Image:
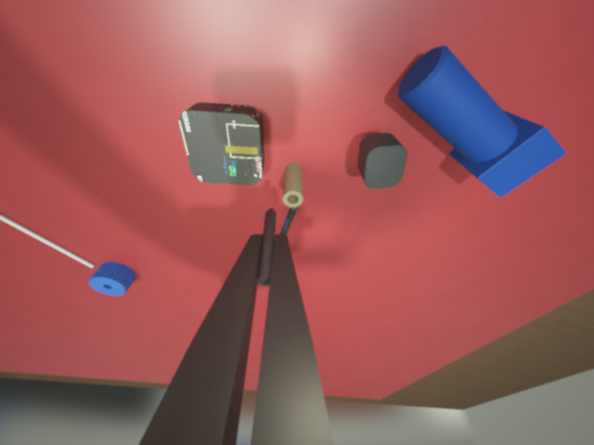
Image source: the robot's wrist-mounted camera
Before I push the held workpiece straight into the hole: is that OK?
Not yet. Move the held workpiece 13 mm to the right and 12 mm away from the viewer. Then guide it straight in.

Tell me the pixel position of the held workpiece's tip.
[271, 209]

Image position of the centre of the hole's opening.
[292, 199]

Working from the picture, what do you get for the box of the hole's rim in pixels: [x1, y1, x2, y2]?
[287, 194, 298, 204]

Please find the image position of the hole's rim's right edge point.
[298, 199]

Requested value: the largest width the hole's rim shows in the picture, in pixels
11 px

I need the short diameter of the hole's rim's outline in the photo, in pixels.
9 px

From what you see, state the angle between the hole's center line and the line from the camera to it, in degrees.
35°

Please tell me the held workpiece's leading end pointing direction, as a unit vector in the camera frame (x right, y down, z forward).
[-0.03, -0.66, 0.75]

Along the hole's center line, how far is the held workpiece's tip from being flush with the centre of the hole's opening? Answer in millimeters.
29 mm

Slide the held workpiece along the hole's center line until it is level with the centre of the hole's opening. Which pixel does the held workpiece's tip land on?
[274, 183]

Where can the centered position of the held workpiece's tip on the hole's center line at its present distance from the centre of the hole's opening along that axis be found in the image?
[292, 226]
